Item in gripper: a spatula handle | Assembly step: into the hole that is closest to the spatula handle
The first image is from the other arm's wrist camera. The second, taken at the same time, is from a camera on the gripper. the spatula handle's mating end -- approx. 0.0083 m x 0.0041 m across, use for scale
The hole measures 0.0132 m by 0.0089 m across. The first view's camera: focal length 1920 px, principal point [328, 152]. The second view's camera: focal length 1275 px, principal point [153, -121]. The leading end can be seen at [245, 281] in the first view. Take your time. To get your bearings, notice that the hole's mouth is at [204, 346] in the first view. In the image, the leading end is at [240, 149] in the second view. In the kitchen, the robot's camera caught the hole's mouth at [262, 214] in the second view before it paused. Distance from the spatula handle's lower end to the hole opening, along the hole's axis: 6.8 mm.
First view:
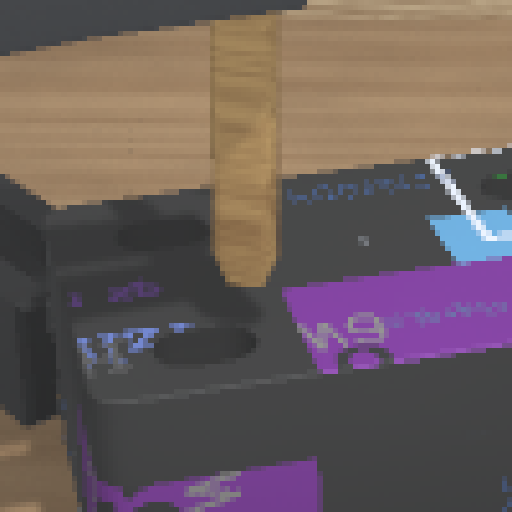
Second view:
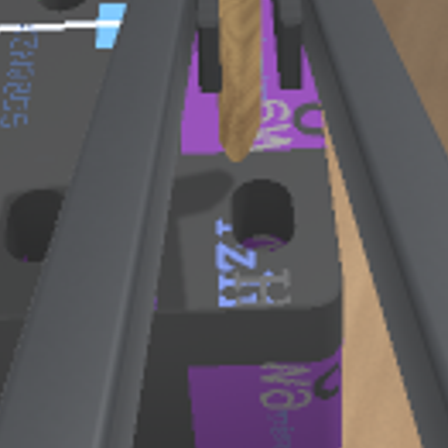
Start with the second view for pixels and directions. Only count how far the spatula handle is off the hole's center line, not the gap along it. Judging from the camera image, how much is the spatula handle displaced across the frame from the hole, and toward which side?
2.6 mm toward the left
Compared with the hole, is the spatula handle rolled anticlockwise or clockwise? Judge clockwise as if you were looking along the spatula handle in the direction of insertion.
Clockwise
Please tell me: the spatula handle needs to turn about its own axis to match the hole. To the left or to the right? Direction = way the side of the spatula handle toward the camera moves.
Right
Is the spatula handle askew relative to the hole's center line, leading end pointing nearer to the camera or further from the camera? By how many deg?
Nearer, 2°
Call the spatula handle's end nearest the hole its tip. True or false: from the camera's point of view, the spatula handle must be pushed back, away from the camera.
False
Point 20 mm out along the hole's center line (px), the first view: [195, 200]
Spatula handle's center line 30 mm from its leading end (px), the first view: [244, 59]
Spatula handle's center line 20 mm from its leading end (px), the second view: [239, 40]
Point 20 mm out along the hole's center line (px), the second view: [257, 112]
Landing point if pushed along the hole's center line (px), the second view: [242, 182]
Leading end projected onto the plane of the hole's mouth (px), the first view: [248, 329]
